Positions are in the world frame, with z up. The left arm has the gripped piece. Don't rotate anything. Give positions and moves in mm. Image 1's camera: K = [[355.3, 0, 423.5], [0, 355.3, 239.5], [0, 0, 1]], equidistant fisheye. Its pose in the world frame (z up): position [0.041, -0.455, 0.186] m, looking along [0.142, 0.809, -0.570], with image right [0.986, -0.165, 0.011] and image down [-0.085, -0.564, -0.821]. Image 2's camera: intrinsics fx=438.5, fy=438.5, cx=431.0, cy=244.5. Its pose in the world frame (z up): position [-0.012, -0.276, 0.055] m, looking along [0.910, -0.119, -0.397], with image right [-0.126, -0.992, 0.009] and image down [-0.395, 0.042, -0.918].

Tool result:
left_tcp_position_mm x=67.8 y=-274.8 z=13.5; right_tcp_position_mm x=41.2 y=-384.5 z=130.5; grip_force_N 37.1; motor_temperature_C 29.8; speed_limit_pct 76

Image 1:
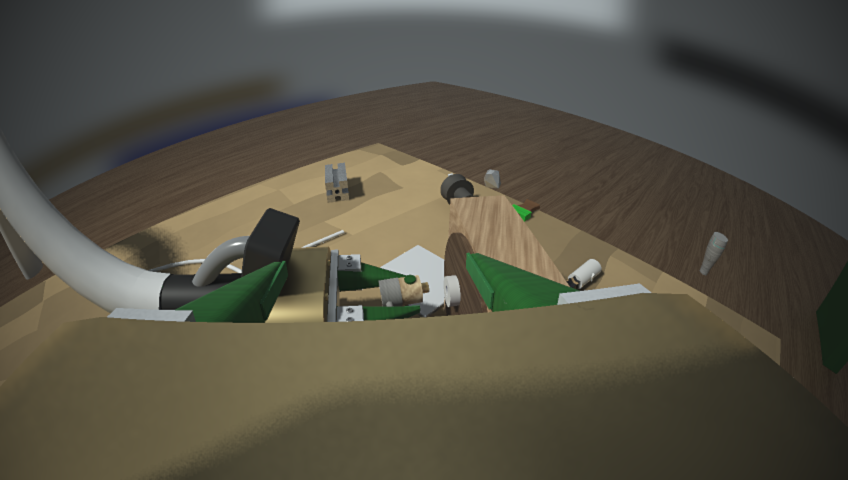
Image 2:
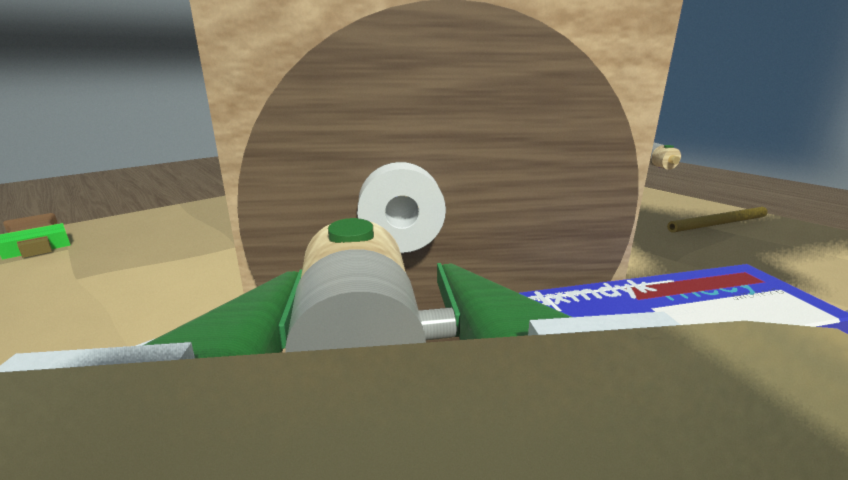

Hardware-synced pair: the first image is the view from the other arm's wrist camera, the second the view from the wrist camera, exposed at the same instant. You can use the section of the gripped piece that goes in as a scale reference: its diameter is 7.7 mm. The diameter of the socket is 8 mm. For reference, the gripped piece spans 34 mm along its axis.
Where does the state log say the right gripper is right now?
x=41.2 y=-384.5 z=130.5

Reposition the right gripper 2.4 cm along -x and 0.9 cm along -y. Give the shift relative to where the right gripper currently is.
x=-24.0 y=-9.0 z=0.0

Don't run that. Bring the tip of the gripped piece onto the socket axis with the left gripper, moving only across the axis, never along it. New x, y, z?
x=67.8 y=-286.3 z=18.2
